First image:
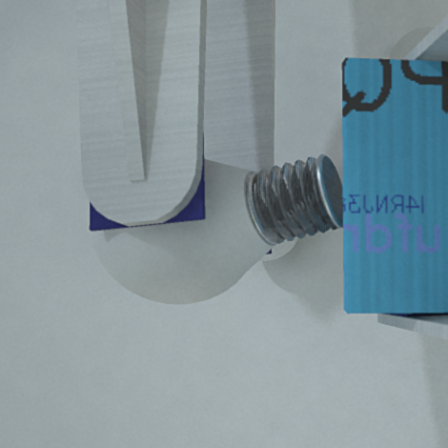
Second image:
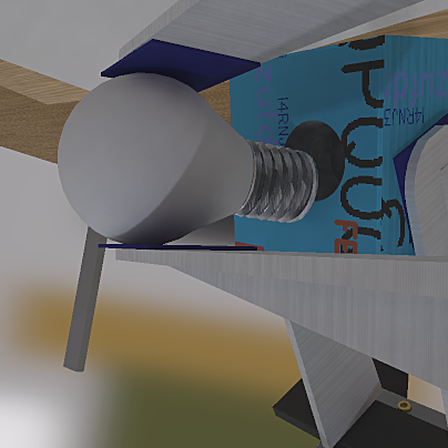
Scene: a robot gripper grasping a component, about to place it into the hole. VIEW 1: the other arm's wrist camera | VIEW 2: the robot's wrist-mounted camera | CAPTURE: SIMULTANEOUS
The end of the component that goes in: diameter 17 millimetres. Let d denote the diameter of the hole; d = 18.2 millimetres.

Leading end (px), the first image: (335, 190)
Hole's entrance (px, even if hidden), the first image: (347, 185)
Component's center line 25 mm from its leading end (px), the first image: (230, 216)
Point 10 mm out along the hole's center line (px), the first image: (304, 185)
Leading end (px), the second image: (296, 187)
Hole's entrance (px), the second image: (312, 161)
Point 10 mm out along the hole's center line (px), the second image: (280, 165)
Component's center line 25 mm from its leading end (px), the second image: (199, 171)
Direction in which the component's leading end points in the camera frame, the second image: [0.91, 0.10, 0.39]
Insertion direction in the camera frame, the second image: [0.83, -0.16, 0.54]
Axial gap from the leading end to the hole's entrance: 2.5 mm
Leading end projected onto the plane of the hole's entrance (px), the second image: (304, 186)
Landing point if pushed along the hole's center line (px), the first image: (347, 190)

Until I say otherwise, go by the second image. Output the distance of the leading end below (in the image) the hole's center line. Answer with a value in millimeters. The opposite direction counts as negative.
5.4

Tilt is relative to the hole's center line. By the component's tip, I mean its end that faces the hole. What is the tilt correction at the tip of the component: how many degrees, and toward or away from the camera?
10° away from the camera

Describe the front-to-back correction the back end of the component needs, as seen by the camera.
Leaning toward the camera

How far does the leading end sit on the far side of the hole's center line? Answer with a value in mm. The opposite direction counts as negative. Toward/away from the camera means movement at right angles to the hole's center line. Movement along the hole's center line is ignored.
3.2

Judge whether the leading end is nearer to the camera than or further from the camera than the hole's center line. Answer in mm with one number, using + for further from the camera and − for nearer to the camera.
3.2

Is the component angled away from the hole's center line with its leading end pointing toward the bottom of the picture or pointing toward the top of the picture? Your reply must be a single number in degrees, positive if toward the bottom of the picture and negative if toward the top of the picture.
15

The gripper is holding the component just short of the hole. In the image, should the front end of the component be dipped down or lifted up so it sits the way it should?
up

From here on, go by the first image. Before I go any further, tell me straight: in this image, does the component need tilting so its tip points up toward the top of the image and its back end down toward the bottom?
No
